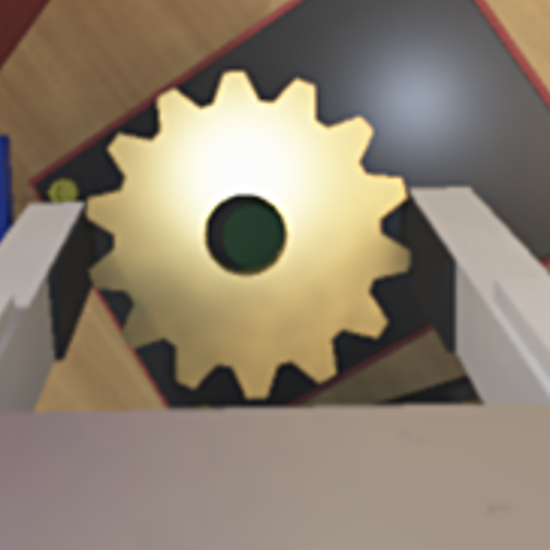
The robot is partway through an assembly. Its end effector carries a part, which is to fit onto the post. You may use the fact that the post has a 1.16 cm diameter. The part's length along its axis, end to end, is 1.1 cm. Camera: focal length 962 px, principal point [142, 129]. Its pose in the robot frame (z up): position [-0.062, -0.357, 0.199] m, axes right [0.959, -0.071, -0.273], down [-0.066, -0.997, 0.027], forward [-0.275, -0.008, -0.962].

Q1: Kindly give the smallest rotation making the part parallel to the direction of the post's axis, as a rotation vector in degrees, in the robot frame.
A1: [4, -10, 0]
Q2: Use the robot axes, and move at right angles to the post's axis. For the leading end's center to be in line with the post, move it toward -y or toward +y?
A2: -y
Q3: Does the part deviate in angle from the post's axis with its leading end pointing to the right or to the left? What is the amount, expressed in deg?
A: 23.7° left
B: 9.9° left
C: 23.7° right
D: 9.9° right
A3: B
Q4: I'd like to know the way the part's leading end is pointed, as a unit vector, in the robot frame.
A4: [-0.18, -0.06, -0.98]
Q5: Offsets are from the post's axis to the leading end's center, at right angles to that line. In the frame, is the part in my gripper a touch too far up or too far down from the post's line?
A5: up
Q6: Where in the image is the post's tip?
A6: [254, 237]
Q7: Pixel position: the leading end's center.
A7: [245, 229]
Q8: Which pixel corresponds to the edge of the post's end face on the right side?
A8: [286, 238]
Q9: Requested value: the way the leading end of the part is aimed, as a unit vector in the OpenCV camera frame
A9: [0.10, 0.05, 0.99]
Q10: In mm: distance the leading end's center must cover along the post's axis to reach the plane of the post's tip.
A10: Hard to tell from nearly end-on: about 2 to 21 mm. A look from the side would settle it.
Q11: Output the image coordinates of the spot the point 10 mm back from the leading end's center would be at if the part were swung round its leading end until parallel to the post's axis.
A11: [234, 237]
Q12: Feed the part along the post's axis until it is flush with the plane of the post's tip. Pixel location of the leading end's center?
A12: [253, 223]
